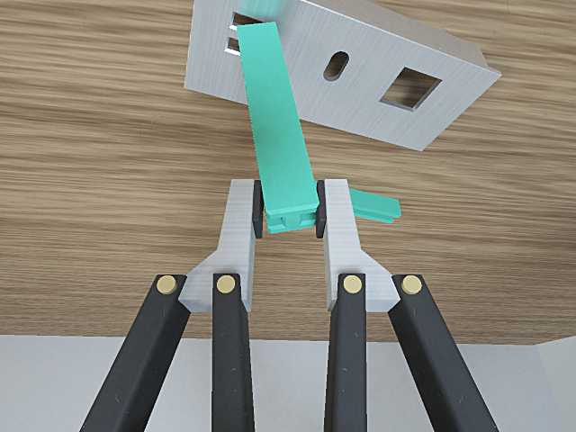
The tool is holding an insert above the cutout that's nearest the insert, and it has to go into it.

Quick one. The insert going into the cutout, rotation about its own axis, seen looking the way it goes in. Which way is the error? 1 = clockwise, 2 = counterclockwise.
2
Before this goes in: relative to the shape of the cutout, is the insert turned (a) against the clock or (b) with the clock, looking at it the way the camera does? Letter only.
a
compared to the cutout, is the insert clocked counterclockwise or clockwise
counterclockwise
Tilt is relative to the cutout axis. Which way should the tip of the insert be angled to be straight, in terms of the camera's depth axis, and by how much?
Away from the camera, 2°
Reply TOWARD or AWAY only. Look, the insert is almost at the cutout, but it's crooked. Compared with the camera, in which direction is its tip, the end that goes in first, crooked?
TOWARD
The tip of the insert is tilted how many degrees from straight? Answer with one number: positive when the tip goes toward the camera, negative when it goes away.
+2°
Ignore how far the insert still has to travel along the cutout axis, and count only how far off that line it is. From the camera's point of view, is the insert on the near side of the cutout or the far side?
The near side.
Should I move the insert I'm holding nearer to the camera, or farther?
I should move it farther.
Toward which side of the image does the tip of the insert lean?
Left
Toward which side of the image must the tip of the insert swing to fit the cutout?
Right
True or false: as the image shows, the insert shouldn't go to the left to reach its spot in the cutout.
False
